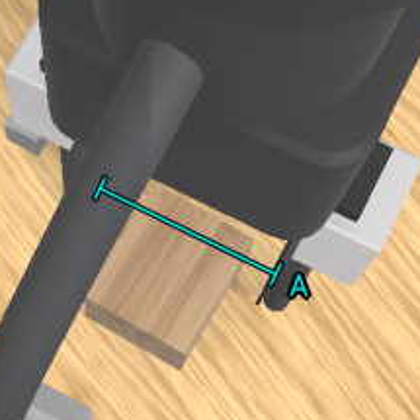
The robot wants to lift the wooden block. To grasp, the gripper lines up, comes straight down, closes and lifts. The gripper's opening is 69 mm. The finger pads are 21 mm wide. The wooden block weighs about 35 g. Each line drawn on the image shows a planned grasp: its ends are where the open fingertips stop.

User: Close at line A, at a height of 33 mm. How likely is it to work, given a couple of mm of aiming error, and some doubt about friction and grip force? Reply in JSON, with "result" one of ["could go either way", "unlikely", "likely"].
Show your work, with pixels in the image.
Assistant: Open fingertips: (99, 188) and (275, 274)
Way in: clear.
Between the pads: nothing. They close 5 mm short of it.
Answer: {"result": "unlikely"}
